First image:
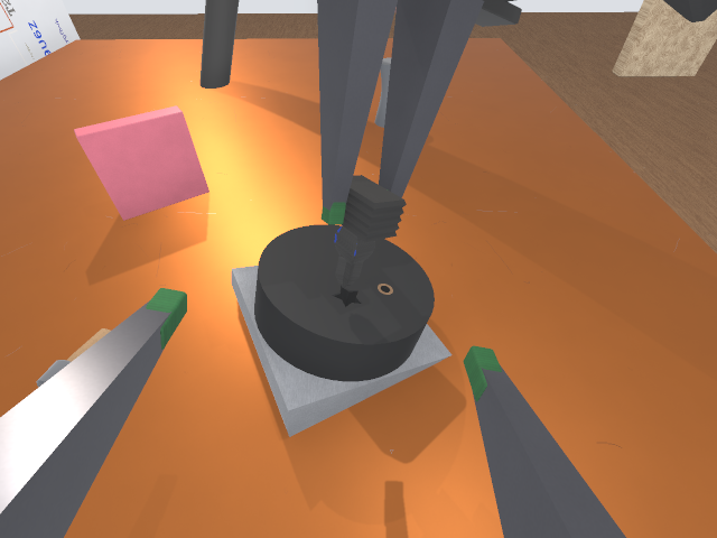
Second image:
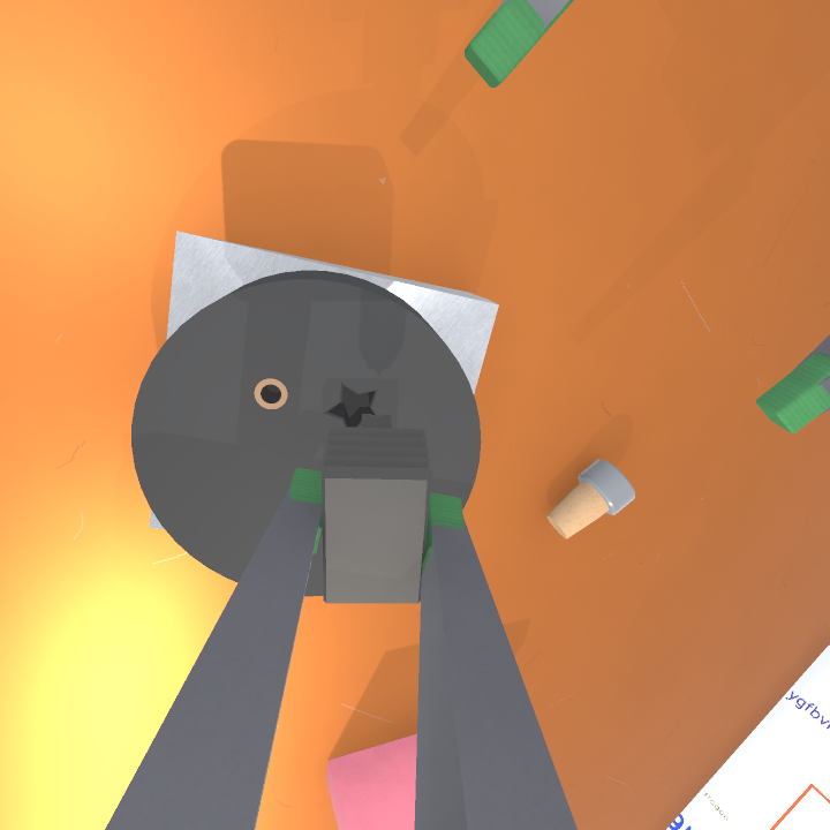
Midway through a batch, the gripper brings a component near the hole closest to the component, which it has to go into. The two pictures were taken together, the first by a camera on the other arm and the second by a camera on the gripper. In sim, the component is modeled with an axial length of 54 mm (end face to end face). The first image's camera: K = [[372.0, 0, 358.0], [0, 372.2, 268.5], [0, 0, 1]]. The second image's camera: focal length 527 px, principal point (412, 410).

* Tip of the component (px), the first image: (344, 284)
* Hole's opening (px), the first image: (348, 296)
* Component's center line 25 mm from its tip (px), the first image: (354, 243)
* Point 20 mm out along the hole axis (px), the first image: (356, 268)
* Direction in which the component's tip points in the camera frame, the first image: [-0.21, 0.84, 0.51]
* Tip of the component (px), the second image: (376, 421)
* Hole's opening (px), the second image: (354, 409)
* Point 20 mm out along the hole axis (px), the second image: (356, 433)
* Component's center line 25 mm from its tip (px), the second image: (375, 467)
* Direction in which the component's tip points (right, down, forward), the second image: [-0.06, -0.42, 0.90]
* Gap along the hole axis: 11.2 mm
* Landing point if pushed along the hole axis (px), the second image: (374, 409)
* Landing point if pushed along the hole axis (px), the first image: (340, 299)

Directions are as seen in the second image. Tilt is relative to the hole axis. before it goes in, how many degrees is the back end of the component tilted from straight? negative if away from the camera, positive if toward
-6°

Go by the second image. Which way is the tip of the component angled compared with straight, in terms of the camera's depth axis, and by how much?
Toward the camera, 6°

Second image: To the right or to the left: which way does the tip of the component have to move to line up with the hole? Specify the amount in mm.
5.8 mm left

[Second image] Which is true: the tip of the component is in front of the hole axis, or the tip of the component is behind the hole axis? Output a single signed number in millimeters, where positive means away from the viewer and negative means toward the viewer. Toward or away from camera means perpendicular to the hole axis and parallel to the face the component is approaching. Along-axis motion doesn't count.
0.5

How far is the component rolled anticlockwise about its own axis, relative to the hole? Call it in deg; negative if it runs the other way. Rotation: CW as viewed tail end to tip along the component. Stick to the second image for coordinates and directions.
10

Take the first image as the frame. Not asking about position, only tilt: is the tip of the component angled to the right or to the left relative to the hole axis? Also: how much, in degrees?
2° right
